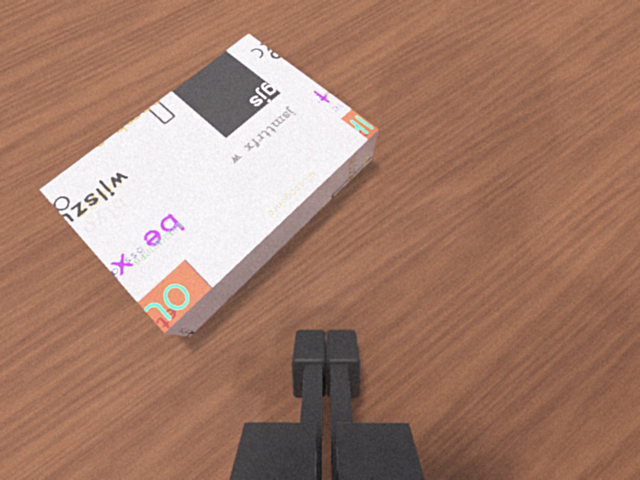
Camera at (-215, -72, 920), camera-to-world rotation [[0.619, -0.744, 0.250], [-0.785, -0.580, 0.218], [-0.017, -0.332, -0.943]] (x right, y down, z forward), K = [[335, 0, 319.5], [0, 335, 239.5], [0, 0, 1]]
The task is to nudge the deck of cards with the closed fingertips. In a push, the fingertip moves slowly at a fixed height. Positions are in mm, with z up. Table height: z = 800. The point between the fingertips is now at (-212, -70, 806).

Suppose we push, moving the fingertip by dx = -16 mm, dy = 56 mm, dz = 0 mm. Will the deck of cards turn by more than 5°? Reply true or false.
true
